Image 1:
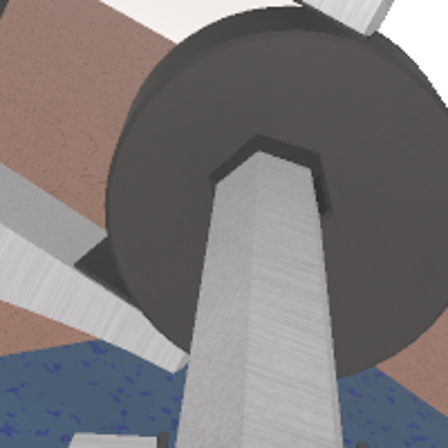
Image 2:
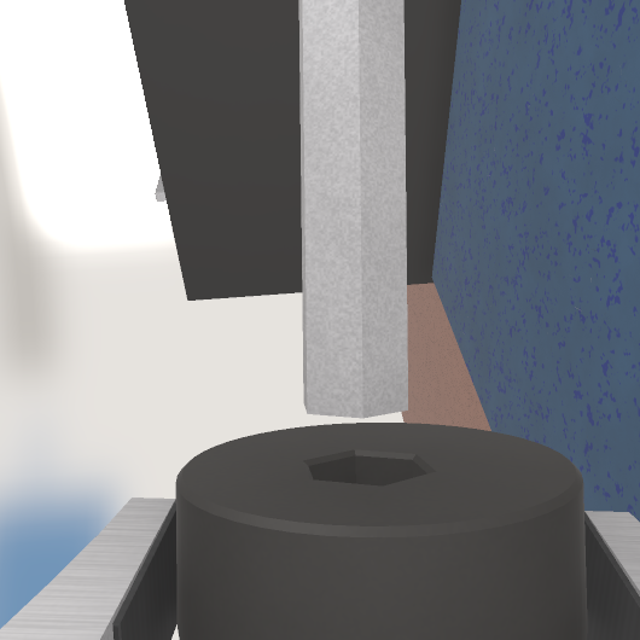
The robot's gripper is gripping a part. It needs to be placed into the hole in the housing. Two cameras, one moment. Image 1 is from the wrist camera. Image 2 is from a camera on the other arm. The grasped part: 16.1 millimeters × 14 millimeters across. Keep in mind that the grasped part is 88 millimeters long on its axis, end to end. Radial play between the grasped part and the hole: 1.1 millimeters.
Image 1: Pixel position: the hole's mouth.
[270, 195]
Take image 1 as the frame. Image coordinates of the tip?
[268, 202]
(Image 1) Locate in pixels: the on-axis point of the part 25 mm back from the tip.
[266, 273]
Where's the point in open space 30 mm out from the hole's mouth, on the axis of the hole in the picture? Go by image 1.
[276, 278]
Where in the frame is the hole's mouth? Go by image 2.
[366, 465]
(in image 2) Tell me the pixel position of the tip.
[354, 406]
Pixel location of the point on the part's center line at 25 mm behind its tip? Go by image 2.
[352, 232]
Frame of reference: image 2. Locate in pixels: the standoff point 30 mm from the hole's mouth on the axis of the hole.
[363, 260]
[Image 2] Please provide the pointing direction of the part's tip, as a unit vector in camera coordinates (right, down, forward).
[0.01, 1.00, 0.01]
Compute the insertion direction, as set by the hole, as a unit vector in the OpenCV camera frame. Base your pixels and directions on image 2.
[0.02, 1.00, -0.03]
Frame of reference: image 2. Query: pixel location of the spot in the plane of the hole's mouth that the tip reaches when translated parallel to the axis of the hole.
[355, 468]
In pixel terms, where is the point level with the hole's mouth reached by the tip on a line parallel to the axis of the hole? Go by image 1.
[266, 181]
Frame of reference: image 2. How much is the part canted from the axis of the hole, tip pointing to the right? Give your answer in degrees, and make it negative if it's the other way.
0
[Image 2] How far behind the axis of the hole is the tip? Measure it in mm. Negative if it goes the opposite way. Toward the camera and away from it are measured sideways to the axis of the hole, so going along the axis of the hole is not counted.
-1.6
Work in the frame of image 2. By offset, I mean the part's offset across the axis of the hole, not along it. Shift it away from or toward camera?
Away
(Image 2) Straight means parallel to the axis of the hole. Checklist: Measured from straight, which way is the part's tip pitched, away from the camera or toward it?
The tip is pitched 2° away from the camera.
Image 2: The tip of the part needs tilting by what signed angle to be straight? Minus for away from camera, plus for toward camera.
+2°
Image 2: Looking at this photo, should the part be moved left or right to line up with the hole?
It should be moved right.
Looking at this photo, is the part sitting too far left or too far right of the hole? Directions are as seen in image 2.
It's sitting too far left.
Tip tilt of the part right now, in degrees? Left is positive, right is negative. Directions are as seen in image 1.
-2°
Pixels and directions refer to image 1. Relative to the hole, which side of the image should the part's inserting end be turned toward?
Left
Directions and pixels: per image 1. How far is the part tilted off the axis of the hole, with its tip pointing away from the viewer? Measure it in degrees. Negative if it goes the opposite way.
1
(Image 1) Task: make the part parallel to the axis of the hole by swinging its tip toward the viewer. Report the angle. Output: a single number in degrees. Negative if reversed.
1
